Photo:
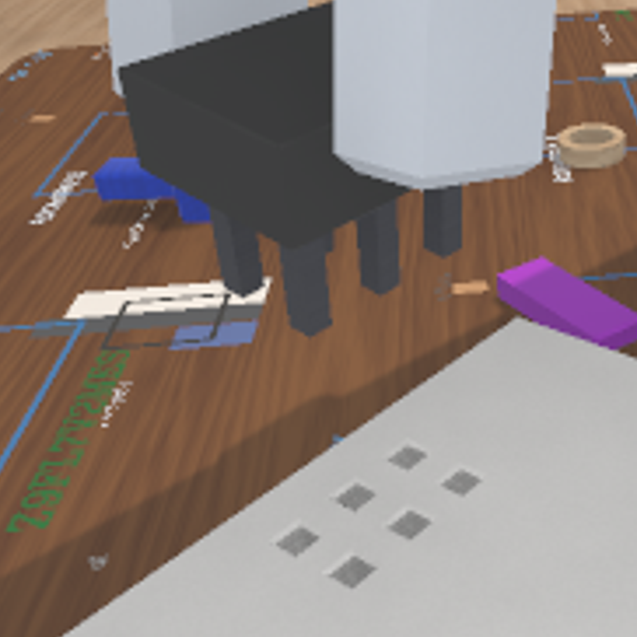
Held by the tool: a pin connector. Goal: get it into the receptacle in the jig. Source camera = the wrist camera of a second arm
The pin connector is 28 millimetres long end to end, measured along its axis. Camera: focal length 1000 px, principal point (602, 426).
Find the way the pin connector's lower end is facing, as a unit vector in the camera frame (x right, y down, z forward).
[-0.10, 0.74, 0.67]

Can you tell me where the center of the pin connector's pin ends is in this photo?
(347, 267)

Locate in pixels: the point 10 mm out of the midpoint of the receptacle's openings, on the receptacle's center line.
(370, 457)

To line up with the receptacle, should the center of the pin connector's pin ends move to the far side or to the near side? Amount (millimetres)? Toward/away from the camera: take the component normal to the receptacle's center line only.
1 mm to the near side

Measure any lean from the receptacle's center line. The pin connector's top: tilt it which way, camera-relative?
Away from the camera.

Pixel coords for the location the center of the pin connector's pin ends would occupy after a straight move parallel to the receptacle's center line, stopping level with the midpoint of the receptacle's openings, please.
(396, 501)

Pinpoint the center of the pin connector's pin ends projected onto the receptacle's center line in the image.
(329, 272)

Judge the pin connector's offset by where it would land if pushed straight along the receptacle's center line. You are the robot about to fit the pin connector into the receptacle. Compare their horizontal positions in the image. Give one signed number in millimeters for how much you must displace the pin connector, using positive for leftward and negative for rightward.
+2 mm

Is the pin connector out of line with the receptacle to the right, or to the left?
right

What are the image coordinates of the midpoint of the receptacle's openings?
(381, 507)

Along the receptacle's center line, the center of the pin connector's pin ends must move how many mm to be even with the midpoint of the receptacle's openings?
42 mm

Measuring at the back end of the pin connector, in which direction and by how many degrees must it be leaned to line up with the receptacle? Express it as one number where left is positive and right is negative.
+6°

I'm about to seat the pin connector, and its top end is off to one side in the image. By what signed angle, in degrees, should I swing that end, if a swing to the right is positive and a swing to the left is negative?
-6°
